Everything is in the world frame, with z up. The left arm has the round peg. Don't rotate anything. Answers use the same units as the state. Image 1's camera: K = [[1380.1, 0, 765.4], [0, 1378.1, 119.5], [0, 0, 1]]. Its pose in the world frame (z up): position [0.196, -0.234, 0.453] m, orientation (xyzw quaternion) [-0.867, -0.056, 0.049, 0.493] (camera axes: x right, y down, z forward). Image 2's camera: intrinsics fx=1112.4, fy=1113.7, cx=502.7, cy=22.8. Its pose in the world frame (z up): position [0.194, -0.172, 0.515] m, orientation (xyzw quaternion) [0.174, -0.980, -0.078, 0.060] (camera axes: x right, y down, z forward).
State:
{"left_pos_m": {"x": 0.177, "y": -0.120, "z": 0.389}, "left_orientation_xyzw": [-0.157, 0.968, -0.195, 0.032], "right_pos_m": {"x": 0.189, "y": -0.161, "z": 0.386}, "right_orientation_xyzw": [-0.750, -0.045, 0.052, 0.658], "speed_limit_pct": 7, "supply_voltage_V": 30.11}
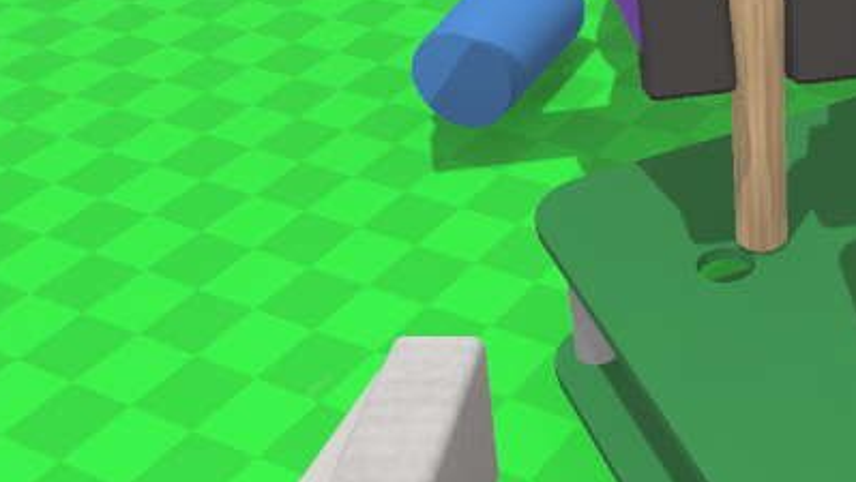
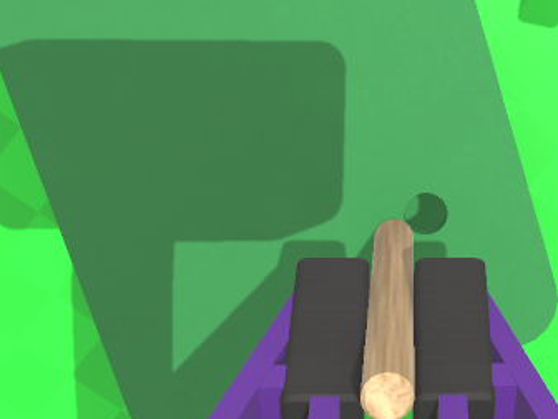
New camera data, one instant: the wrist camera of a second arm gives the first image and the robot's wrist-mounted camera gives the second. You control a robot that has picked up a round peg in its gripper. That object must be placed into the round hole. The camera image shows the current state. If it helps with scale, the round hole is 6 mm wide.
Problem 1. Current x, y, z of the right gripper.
{"x": 0.189, "y": -0.161, "z": 0.386}
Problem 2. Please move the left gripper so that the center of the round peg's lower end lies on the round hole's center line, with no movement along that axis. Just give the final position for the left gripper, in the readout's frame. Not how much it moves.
{"x": 0.174, "y": -0.124, "z": 0.389}
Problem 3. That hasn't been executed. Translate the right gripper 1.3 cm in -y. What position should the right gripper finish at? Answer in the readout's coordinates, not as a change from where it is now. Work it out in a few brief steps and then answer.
Now at {"x": 0.189, "y": -0.161, "z": 0.386}
Move by {"x": 0.000, "y": -0.013, "z": 0.000}
x: 0.189 + 0.000 = 0.189
y: -0.161 - 0.013 = -0.174
z: 0.386 + 0.000 = 0.386
Answer: {"x": 0.189, "y": -0.174, "z": 0.386}
